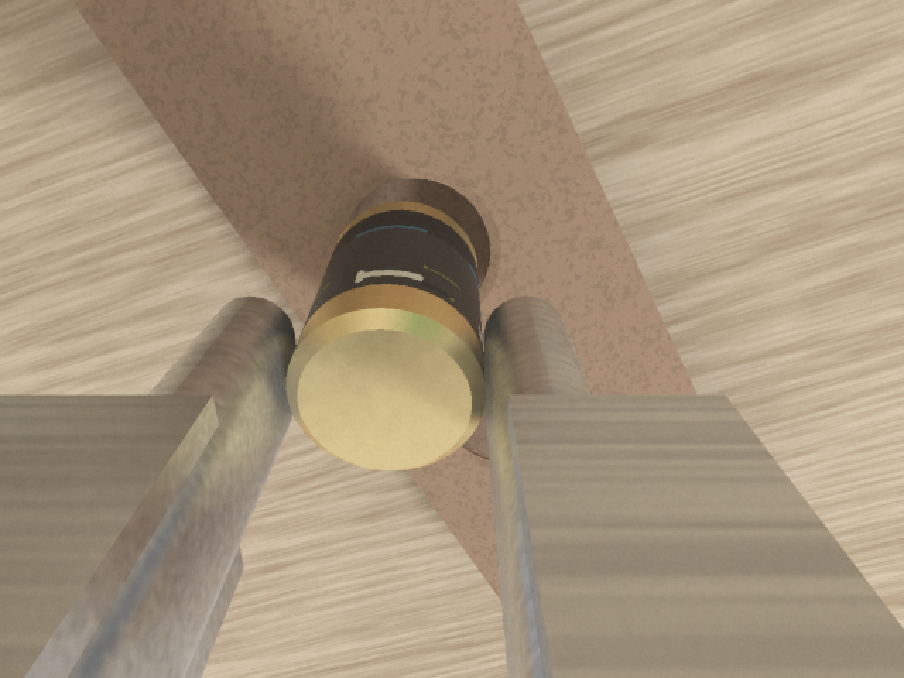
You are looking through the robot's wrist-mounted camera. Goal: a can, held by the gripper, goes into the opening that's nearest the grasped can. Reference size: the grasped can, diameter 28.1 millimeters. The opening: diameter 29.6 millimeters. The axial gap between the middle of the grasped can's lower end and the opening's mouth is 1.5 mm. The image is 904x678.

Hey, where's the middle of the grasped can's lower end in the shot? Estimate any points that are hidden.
(406, 266)

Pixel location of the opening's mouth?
(416, 254)

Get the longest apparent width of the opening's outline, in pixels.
149 px

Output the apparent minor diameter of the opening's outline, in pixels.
142 px

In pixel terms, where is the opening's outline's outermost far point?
(403, 321)

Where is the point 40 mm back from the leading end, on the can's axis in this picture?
(388, 383)

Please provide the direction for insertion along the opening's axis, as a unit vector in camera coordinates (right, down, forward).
[0.00, -0.42, 0.91]

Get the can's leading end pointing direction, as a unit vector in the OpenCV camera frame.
[0.00, -0.52, 0.86]

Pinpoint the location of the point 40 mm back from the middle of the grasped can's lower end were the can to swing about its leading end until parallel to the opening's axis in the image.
(387, 357)

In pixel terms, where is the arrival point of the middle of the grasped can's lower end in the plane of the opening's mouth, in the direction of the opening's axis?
(406, 264)

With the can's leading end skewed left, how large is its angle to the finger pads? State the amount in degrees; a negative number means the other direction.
0

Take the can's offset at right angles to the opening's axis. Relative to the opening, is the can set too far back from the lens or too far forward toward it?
Too far back from the lens, 2 mm.

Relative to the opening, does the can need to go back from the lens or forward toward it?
Forward toward the lens, 2 mm.

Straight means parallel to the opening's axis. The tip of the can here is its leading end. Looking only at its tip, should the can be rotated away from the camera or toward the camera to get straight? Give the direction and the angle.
Away from the camera, 6°

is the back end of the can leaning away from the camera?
yes

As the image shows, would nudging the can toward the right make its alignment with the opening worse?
No
